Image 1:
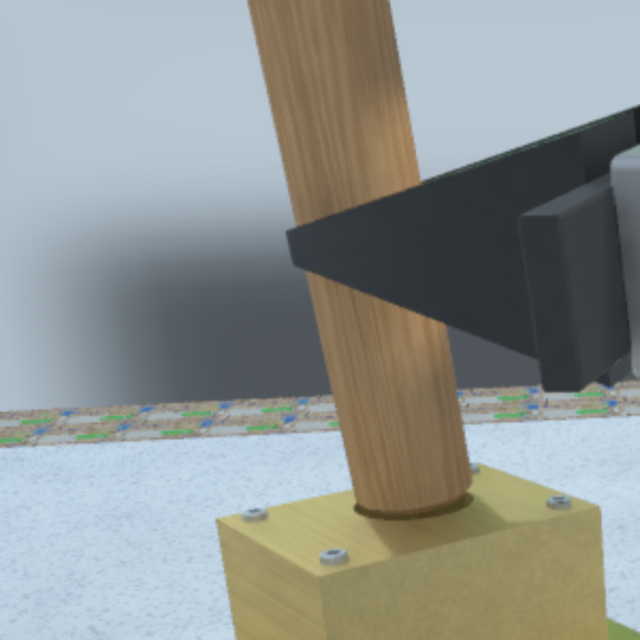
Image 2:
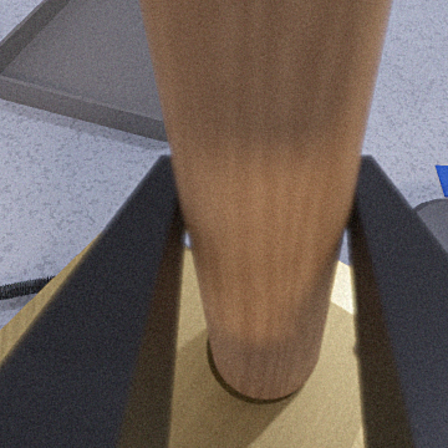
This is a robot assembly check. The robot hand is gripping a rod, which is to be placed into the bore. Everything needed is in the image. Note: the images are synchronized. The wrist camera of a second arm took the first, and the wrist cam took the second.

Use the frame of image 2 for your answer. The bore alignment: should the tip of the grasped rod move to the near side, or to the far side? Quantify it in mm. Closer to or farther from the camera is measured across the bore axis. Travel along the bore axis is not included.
0.3 mm to the near side
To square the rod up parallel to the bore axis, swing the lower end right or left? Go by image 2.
left
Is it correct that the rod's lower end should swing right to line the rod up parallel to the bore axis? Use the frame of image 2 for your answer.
no
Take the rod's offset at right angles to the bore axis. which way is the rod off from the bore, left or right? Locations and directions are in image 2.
right
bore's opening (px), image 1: (413, 502)
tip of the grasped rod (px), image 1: (415, 495)
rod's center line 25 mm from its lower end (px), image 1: (390, 365)
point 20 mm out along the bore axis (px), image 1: (402, 397)
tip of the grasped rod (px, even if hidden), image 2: (266, 343)
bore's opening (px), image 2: (260, 345)
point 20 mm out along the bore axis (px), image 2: (271, 305)
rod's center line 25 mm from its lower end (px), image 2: (266, 285)
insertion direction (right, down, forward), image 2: [-0.10, 0.65, 0.75]
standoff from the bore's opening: 1.2 mm
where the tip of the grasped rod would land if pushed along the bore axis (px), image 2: (265, 345)
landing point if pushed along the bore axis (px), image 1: (416, 501)
